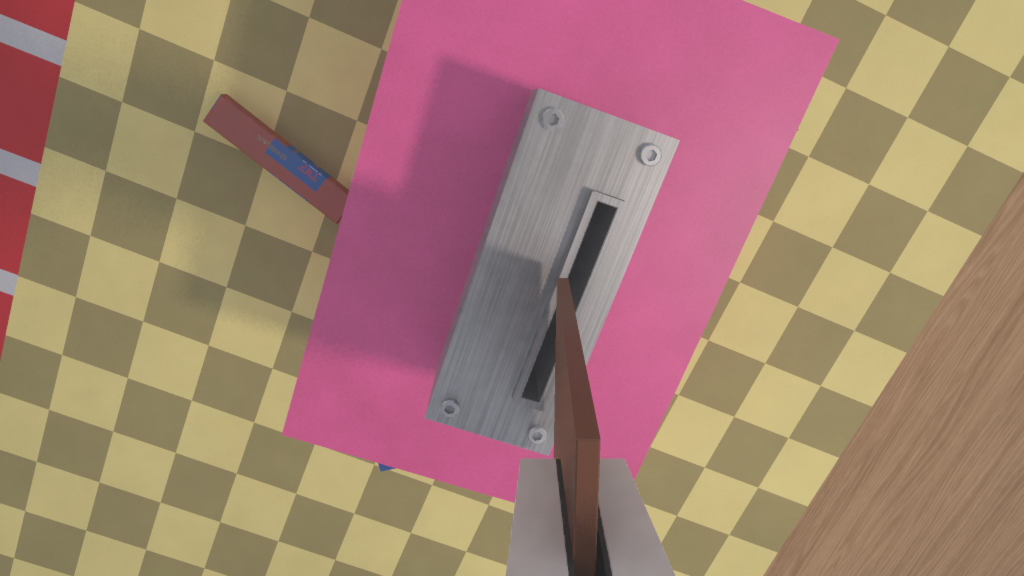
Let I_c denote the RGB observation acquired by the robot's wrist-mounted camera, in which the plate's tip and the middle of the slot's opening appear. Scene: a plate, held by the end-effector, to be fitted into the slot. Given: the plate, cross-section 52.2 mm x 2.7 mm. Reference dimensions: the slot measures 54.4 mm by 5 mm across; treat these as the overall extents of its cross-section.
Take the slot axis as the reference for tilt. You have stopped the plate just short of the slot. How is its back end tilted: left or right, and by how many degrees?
Left, 2°
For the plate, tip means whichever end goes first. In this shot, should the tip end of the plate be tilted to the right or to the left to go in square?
It should be tilted to the left.
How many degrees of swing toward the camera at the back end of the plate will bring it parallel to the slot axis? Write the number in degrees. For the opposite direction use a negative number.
-4
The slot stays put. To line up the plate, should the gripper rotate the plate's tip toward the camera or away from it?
Rotate the tip 4° toward the camera.
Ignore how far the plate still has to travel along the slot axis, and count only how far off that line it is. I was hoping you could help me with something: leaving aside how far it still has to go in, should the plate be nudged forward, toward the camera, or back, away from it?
forward
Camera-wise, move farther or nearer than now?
Nearer
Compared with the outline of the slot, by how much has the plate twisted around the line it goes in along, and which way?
Anticlockwise, 19°.
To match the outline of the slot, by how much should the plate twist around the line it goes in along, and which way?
Clockwise, 19°.
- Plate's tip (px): (560, 380)
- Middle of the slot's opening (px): (567, 307)
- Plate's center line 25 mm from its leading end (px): (564, 425)
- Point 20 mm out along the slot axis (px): (576, 336)
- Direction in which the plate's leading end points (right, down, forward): [0.04, -0.23, 0.97]
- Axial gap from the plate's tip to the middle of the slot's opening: 6.2 mm
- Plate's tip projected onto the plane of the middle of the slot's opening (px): (558, 369)
